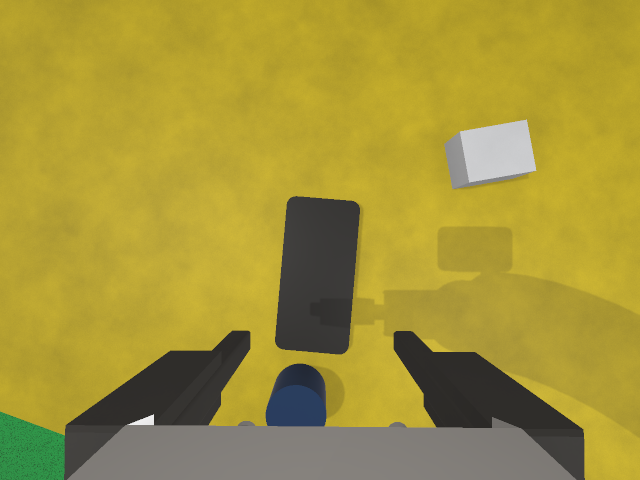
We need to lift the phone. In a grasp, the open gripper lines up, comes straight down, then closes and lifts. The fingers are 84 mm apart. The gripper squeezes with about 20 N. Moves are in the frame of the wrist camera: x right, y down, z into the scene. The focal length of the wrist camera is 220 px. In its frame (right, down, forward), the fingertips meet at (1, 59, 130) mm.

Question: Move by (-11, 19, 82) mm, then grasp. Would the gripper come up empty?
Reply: No
